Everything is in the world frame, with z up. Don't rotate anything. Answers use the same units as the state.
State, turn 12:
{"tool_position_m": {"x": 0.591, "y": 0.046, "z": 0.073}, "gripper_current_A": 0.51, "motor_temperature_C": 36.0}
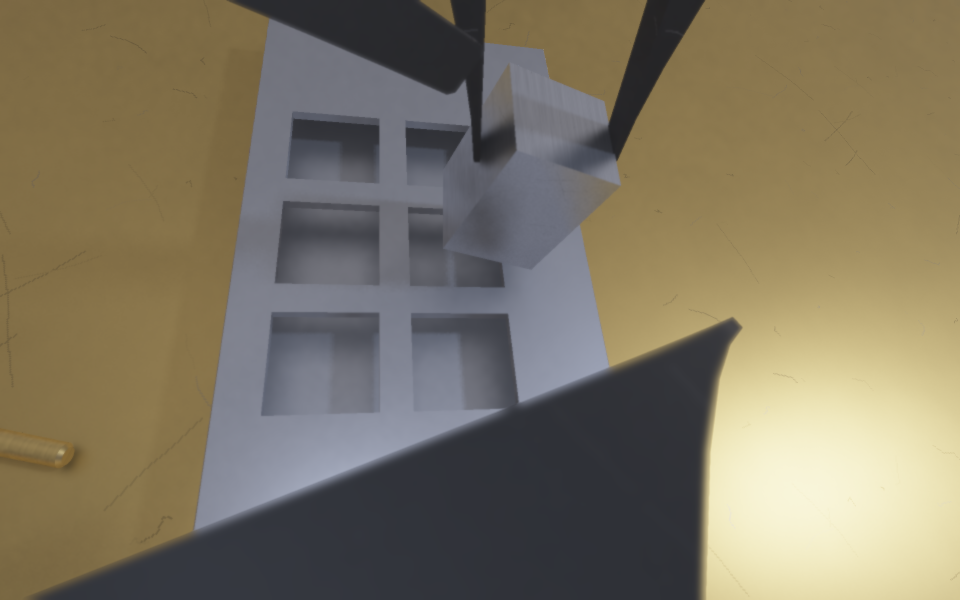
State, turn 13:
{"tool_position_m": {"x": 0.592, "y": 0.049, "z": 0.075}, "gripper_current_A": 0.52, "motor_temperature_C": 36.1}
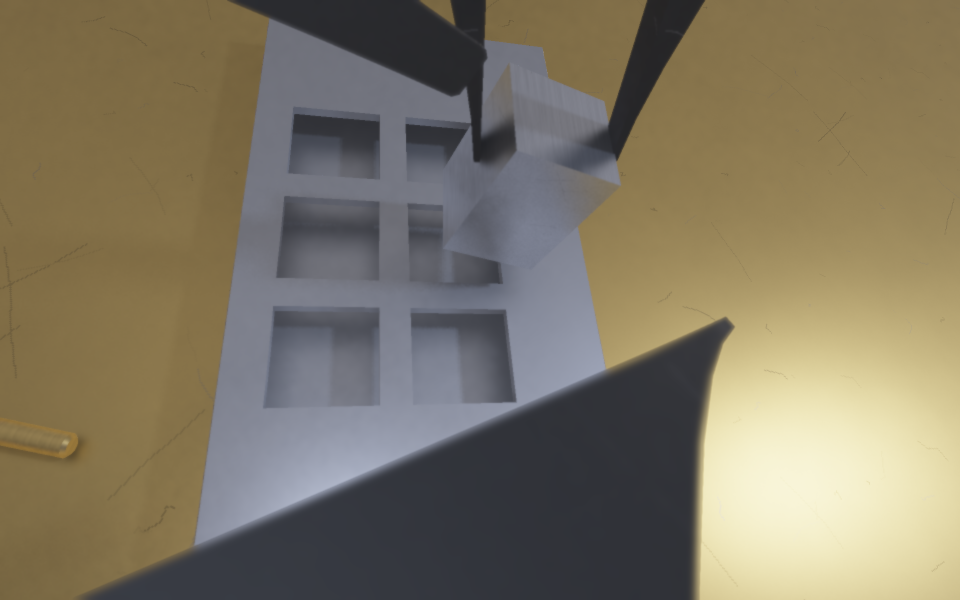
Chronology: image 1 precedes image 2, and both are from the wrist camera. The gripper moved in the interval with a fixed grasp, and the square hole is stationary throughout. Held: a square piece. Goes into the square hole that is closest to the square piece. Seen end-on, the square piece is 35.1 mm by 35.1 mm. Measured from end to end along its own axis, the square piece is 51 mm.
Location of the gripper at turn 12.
{"x": 0.591, "y": 0.046, "z": 0.073}
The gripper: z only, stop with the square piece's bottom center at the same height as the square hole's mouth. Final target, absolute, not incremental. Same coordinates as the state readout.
{"x": 0.592, "y": 0.049, "z": 0.057}
